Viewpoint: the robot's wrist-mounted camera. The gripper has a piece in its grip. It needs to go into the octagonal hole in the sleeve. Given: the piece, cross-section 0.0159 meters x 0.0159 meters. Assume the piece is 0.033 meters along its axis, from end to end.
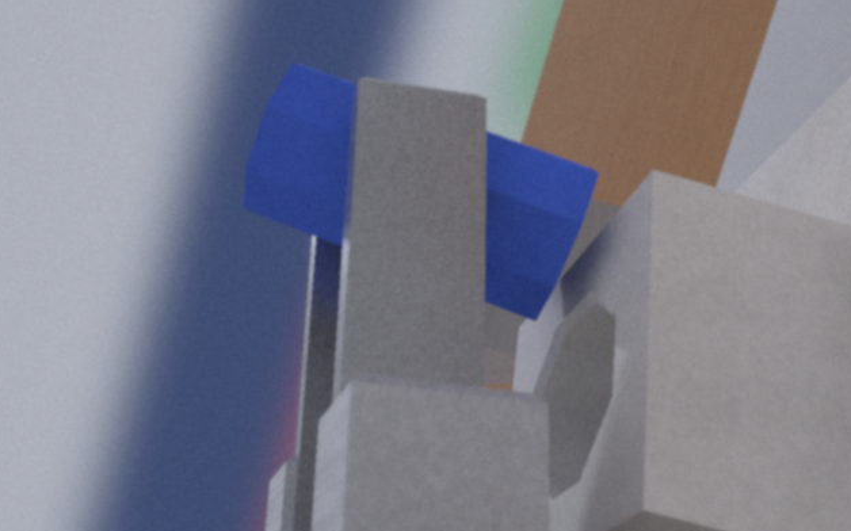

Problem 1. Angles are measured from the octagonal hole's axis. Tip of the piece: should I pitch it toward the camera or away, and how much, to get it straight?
Away, 12°

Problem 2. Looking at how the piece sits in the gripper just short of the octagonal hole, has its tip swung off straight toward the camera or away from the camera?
Its tip has swung 12° toward the camera.

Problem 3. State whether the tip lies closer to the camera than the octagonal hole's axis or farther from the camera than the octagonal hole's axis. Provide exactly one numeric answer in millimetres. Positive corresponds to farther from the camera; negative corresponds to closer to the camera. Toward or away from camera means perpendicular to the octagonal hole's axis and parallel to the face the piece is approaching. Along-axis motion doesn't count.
7

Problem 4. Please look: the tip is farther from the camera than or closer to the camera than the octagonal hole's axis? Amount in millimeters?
farther, 7 mm
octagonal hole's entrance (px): (566, 397)
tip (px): (565, 244)
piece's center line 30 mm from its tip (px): (297, 144)
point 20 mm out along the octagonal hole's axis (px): (368, 344)
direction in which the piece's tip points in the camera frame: [0.92, 0.37, -0.15]
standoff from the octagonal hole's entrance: 2 mm
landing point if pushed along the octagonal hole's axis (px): (585, 250)
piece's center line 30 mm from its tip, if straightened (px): (283, 166)
